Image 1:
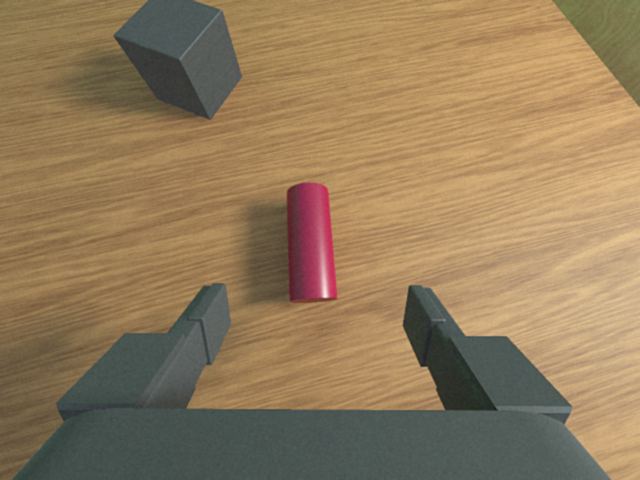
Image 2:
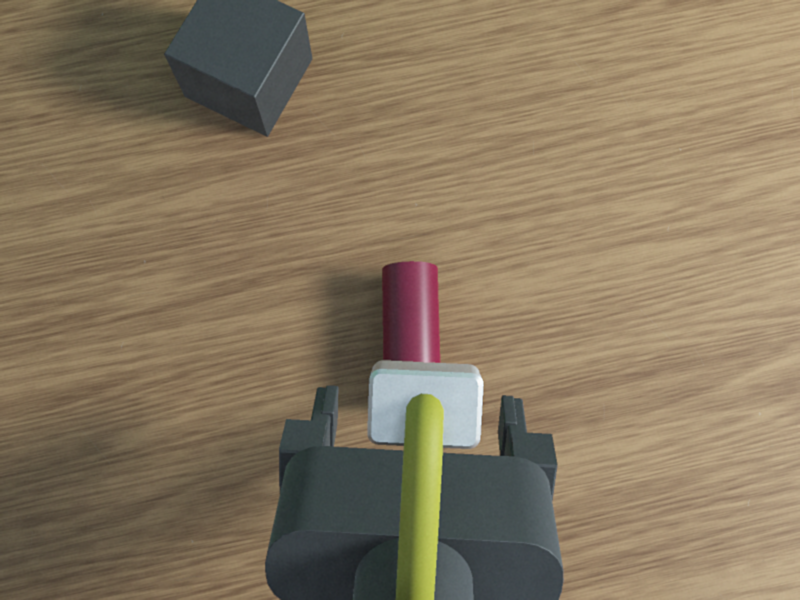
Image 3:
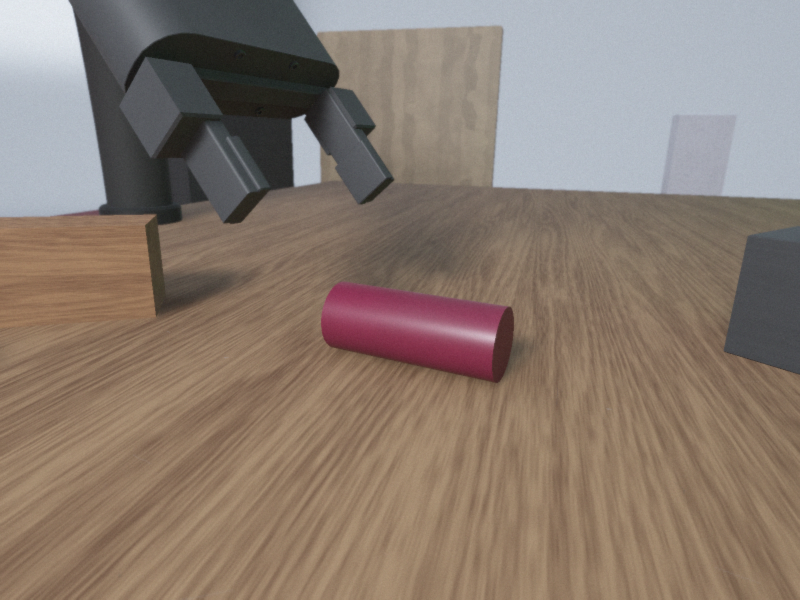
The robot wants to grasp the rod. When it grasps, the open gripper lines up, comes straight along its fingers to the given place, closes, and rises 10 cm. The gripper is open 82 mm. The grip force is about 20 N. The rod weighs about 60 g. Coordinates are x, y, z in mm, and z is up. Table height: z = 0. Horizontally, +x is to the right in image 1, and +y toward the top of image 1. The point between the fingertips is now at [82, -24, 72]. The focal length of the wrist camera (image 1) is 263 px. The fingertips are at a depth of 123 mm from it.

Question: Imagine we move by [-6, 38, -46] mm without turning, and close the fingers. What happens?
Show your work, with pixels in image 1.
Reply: Open fingertips: [248, 252] and [369, 254]
Their height above the table: 26 mm
Way in: clear.
The fingers overlap it by 18 mm from their tips.
Width at the pads: 31 mm
Once gripped, the pads press on it about 10° from head-on.
Weight: about 60 g
Center of mass: [310, 243]
The pads can hold that.
Answer: It's held firmly, and lifts cleanly.

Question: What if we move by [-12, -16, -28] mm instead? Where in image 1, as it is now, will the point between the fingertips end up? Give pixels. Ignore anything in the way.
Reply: [294, 340]

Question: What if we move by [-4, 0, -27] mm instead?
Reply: [309, 309]

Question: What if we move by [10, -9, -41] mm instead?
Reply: [333, 325]

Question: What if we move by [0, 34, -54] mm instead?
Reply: [317, 261]
